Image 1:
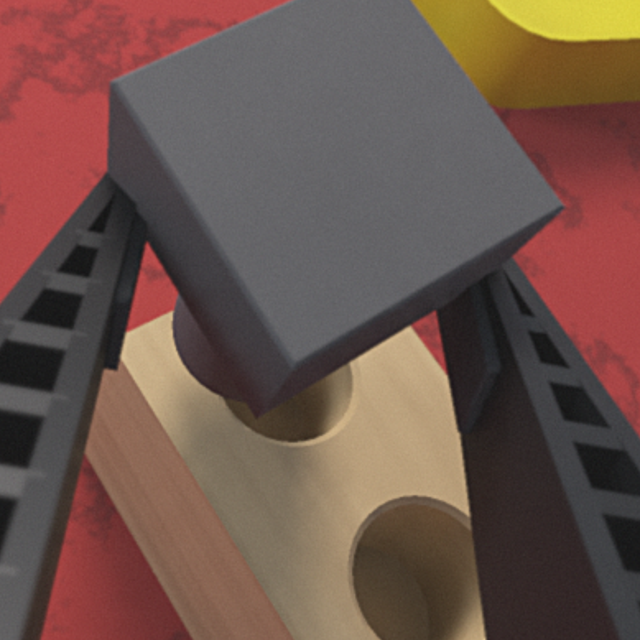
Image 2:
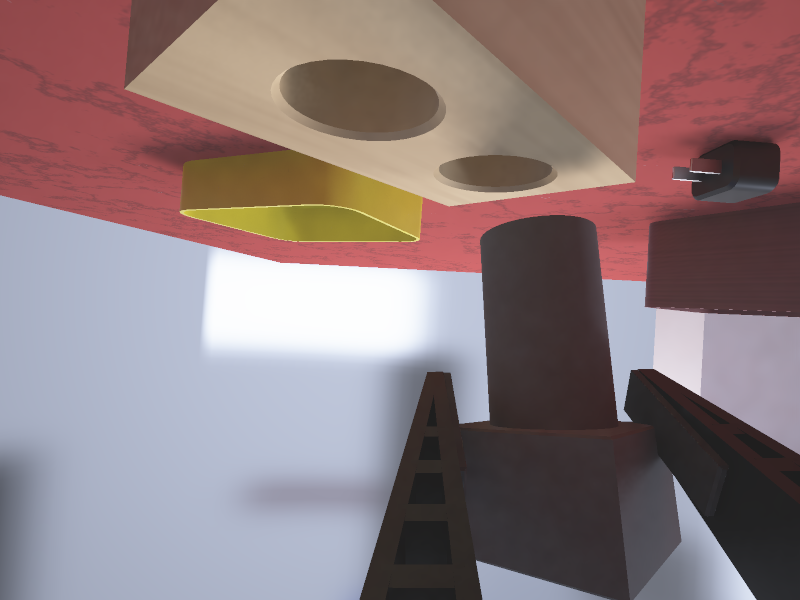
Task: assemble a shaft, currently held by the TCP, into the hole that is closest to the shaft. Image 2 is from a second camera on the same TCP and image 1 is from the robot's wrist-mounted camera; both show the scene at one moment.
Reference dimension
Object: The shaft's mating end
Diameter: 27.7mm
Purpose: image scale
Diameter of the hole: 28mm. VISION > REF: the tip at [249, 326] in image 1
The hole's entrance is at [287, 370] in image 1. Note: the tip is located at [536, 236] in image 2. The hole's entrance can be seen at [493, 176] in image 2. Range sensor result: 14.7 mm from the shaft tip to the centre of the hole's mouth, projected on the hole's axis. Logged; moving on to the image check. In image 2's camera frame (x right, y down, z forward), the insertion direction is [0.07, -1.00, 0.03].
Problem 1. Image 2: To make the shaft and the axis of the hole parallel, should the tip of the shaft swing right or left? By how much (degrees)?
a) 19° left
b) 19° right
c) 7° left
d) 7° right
d
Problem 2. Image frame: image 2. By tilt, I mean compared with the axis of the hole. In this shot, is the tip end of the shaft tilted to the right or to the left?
It's tilted to the left.
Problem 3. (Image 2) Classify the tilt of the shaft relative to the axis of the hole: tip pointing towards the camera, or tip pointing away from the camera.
away
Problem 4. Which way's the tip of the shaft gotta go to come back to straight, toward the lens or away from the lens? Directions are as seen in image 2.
Toward
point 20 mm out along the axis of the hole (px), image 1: [319, 325]
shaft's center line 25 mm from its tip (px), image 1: [273, 279]
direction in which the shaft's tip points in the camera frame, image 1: [-0.16, 0.37, 0.92]
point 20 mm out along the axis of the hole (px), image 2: [488, 254]
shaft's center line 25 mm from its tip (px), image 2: [544, 335]
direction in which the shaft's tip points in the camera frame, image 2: [-0.01, -0.98, 0.21]
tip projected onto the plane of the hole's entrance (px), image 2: [539, 178]
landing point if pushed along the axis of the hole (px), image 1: [229, 359]
